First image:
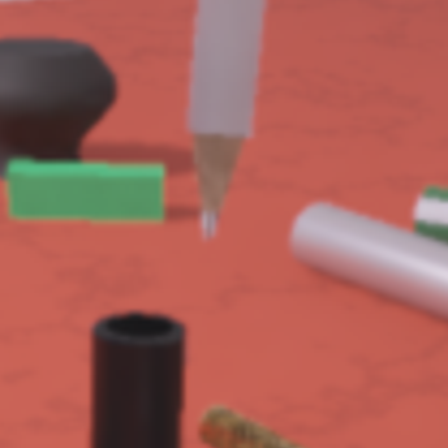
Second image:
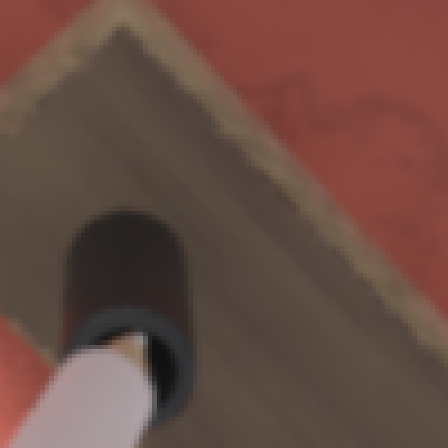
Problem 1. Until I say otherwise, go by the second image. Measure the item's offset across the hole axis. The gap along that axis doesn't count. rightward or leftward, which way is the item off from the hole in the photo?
rightward
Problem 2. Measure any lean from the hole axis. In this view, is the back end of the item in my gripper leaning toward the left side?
Yes
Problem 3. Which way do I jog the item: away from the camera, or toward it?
away
